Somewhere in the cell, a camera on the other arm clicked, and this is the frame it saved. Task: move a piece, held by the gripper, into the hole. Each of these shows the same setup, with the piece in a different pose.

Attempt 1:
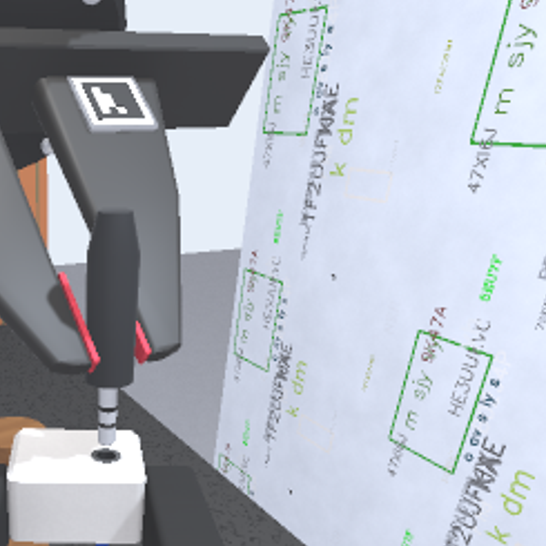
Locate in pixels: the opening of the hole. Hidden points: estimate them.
[106, 455]

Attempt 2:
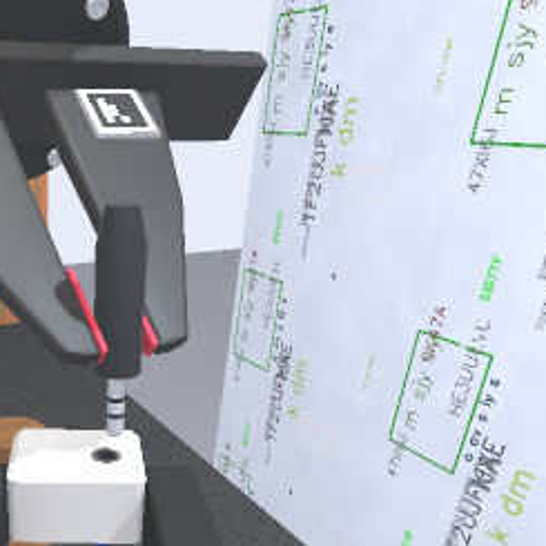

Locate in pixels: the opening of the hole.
[106, 455]

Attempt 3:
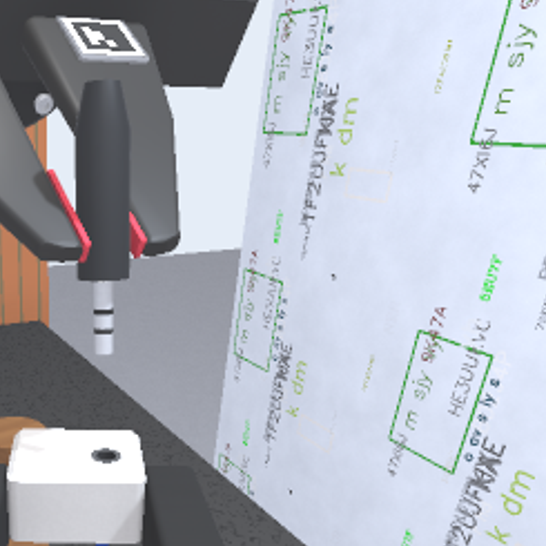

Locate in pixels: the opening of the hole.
[106, 455]

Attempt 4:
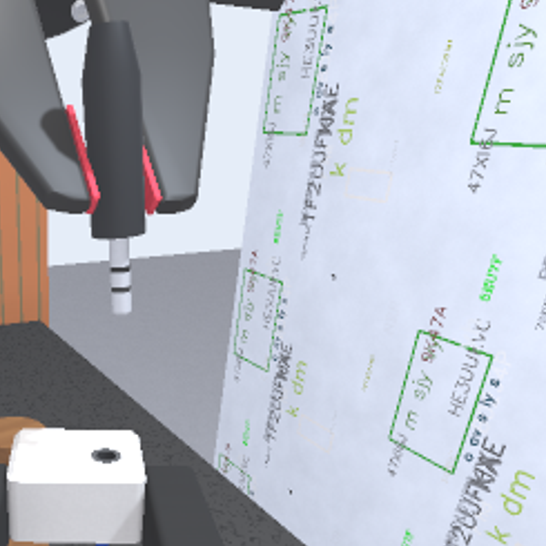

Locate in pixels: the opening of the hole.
[106, 455]

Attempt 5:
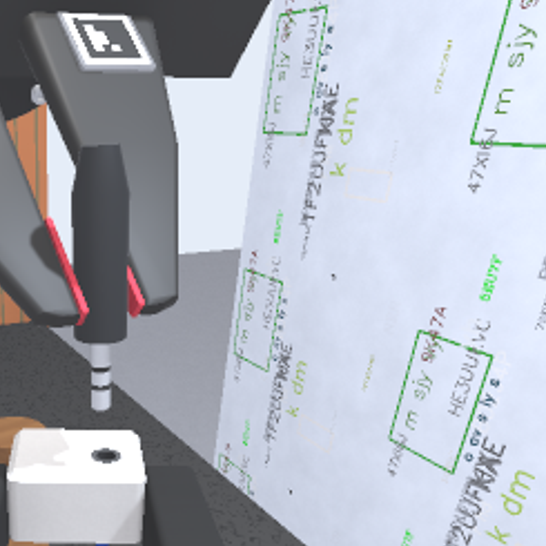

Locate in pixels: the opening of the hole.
[106, 455]

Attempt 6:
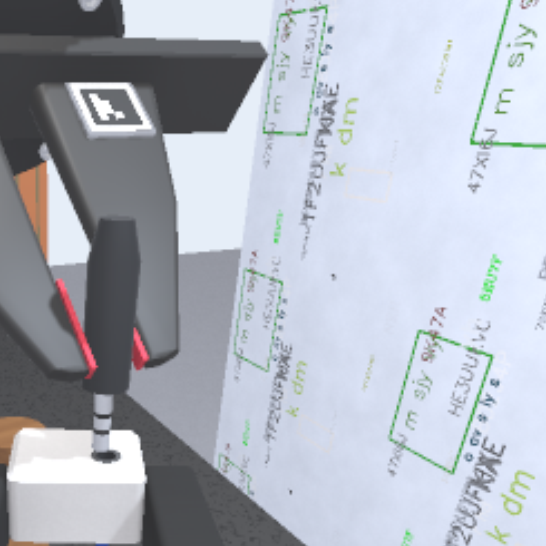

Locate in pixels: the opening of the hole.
[106, 455]
